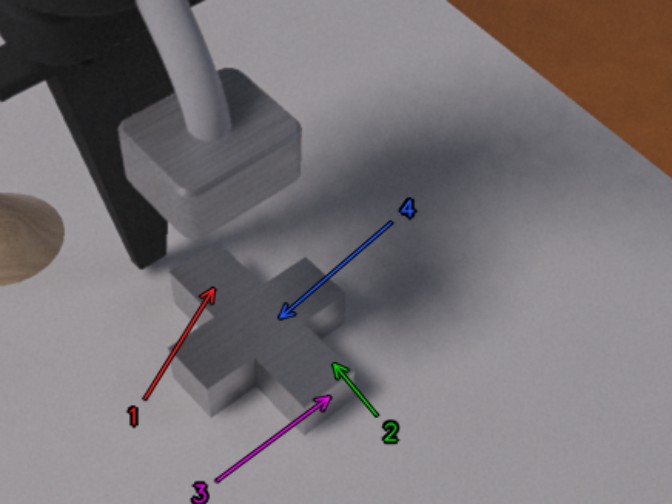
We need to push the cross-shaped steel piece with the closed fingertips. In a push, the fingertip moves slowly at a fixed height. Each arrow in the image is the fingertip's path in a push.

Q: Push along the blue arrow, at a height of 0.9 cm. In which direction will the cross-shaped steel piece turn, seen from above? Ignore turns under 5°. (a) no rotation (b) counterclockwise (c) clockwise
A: a
